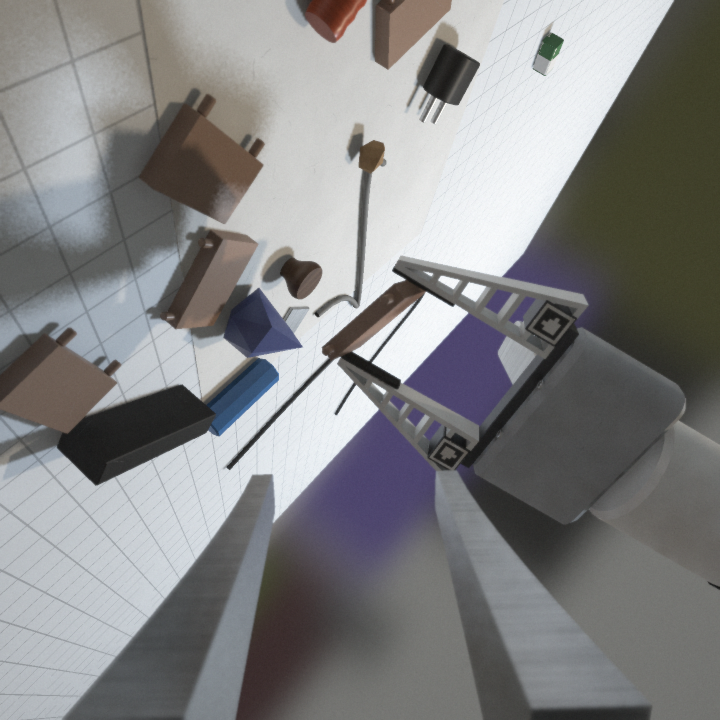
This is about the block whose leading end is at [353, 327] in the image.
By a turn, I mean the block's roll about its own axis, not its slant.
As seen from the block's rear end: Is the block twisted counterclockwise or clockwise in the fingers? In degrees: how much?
17° counterclockwise
